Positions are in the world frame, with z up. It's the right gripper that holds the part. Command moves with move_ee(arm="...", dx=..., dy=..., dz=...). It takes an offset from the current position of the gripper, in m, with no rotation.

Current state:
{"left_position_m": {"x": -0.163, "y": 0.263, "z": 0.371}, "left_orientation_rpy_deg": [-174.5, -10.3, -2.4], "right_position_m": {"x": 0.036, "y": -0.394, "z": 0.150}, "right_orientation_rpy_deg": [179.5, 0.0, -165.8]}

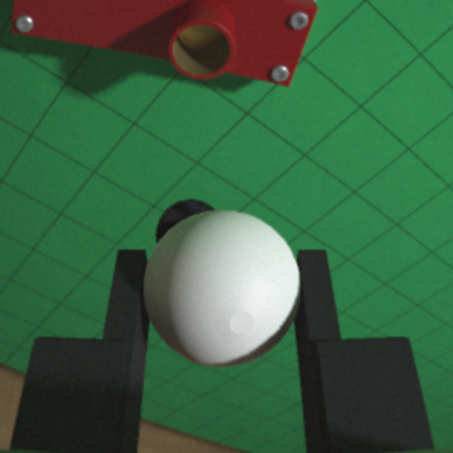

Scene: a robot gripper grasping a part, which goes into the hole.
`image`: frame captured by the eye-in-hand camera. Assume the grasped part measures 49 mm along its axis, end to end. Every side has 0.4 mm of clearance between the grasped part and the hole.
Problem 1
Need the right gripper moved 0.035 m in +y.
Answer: move_ee(arm="right", dx=0.000, dy=0.035, dz=0.000)
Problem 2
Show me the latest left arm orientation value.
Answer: [-174.5, -10.3, -2.4]
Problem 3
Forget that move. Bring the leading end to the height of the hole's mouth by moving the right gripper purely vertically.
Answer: move_ee(arm="right", dx=0.000, dy=0.000, dz=-0.062)
